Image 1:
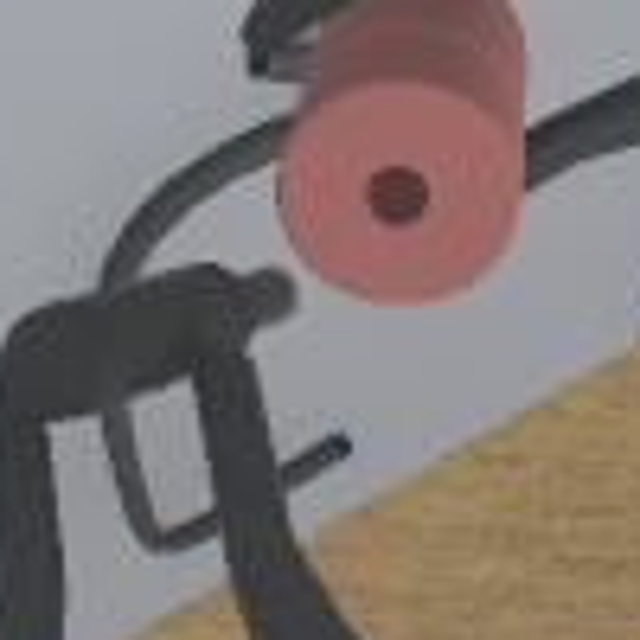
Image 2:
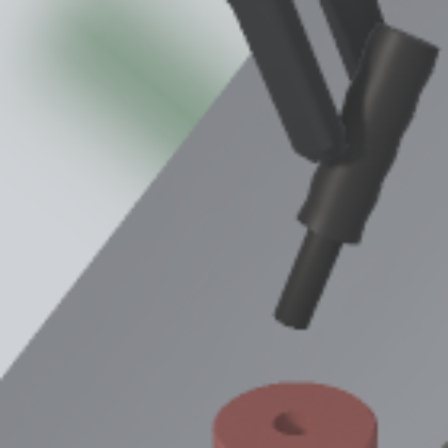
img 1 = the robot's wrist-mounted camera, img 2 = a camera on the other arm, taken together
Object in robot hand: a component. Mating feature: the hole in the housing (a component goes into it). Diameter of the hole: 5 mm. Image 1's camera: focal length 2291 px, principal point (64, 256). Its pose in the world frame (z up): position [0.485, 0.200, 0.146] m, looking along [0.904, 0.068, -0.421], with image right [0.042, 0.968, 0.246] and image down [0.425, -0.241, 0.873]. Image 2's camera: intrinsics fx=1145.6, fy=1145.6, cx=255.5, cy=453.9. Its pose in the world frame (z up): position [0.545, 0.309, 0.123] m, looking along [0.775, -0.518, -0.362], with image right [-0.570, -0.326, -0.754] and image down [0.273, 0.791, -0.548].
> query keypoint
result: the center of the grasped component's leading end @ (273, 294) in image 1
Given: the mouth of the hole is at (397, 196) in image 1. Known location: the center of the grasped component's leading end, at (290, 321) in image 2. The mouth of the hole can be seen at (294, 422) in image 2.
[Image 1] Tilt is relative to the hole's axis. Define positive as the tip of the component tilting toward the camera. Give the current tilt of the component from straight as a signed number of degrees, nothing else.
-12

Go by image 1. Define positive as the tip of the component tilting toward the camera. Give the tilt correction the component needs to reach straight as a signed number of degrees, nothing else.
12

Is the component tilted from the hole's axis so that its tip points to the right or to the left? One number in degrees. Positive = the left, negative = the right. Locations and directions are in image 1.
-21

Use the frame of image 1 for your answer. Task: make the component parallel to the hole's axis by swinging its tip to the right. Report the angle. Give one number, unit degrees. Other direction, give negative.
-21

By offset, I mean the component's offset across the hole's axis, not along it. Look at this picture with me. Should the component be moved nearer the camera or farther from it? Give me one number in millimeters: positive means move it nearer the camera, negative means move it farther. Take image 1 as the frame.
+6.8 mm

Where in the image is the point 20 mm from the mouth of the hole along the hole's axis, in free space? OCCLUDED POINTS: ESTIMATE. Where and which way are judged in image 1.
(378, 307)

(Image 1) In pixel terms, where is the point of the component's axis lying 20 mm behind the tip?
(150, 333)

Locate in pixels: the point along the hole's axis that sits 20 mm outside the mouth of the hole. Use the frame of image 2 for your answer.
(291, 260)

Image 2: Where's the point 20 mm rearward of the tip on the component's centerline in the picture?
(357, 159)

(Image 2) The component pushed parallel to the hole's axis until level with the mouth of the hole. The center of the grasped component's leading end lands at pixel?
(291, 377)

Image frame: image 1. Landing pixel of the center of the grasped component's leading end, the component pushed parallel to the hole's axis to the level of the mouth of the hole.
(283, 254)

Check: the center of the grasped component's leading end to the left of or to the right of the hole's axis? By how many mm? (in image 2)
0.3 mm left

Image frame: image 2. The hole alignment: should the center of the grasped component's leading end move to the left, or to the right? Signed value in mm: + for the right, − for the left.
+0.3
